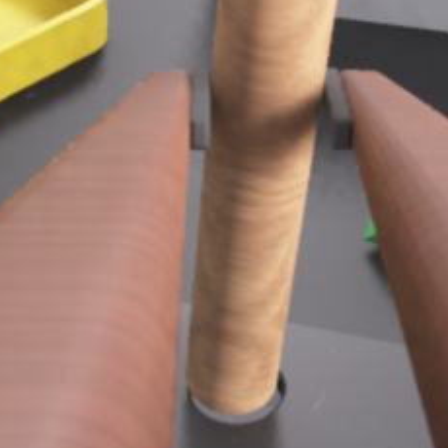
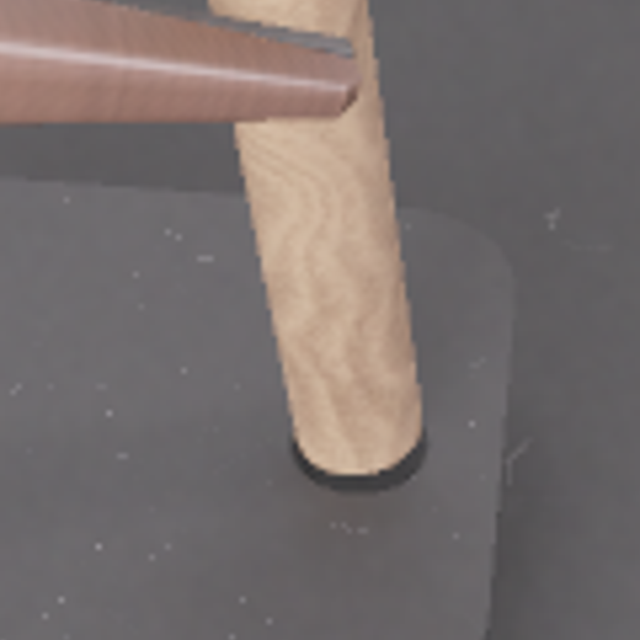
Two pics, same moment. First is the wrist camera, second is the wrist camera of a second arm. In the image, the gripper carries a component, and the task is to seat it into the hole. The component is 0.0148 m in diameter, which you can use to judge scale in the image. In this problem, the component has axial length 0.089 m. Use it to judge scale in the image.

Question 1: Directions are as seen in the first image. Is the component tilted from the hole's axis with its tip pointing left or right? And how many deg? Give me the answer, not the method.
4 degrees left

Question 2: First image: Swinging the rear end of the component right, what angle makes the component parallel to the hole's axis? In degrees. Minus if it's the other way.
-4

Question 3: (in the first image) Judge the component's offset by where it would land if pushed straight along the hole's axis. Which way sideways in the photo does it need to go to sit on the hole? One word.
right

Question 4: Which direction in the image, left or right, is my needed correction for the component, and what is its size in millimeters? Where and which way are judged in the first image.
Right, 0.9 mm

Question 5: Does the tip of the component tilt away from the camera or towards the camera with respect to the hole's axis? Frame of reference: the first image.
away

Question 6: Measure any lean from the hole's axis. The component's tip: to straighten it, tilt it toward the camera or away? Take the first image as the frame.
Toward, by 8°.
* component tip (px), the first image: (230, 376)
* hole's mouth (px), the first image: (236, 386)
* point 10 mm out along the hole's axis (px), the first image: (236, 340)
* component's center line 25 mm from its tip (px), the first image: (243, 273)
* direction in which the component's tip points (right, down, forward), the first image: [-0.07, 0.76, 0.65]
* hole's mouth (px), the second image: (359, 444)
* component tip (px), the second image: (358, 425)
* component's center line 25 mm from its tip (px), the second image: (333, 273)
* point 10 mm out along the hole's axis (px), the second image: (360, 381)
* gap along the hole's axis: 2.2 mm
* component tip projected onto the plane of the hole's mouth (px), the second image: (358, 439)
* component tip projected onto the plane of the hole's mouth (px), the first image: (230, 385)
